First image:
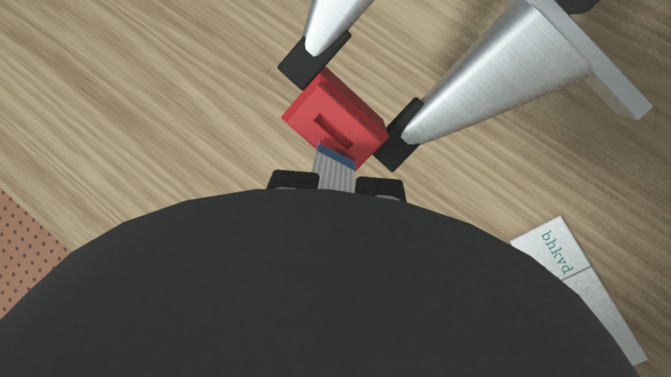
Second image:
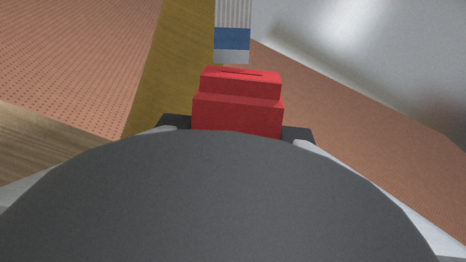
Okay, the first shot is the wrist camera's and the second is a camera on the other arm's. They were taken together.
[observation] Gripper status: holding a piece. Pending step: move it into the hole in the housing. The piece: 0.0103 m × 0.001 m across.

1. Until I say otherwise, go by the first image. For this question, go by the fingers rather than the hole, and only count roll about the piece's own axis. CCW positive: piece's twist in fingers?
-24°

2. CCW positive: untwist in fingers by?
+24°

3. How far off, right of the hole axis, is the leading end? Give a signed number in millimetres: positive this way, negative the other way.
0.9

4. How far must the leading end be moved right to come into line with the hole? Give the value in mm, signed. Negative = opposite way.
-0.9

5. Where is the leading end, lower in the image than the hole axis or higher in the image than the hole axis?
lower

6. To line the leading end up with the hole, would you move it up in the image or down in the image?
up

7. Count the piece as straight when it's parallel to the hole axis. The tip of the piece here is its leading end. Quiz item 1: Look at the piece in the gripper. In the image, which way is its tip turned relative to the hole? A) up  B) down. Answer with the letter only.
A

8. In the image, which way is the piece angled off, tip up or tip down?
Tip up

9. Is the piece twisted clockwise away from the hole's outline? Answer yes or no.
No

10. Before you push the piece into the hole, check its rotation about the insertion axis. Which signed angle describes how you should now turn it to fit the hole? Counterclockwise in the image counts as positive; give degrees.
-14°
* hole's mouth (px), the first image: (333, 132)
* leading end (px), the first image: (337, 149)
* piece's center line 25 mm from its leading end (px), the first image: (332, 184)
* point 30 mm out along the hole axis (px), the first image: (327, 160)
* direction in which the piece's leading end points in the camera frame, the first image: [0.04, -0.37, 0.93]
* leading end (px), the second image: (230, 63)
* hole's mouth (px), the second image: (241, 73)
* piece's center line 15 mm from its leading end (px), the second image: (233, 9)
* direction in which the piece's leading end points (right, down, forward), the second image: [-0.05, 0.95, 0.32]
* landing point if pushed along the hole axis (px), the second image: (230, 69)
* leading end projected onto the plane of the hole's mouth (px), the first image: (337, 148)
